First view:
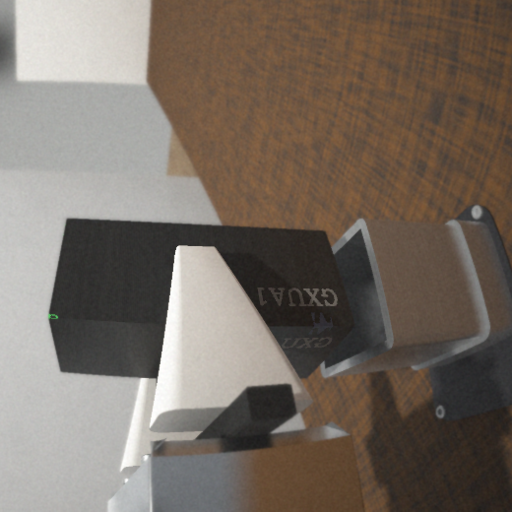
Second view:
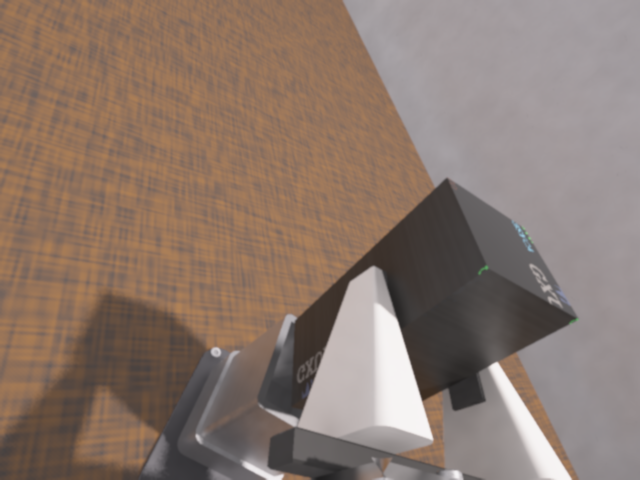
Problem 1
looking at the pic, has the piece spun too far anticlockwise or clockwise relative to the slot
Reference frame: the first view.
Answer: anticlockwise

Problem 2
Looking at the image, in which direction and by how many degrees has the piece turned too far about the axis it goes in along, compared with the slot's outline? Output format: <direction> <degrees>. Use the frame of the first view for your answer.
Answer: counterclockwise 13

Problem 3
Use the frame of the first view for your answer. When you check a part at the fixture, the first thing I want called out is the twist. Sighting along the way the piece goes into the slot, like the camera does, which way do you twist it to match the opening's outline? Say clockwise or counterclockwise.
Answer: clockwise

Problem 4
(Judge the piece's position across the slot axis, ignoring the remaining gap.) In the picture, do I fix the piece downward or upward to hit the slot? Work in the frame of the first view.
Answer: Fix it upward in the picture.

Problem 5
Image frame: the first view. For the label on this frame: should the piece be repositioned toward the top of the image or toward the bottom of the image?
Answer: Top

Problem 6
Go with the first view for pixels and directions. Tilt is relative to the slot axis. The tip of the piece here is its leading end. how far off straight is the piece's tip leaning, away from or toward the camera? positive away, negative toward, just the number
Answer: -5°
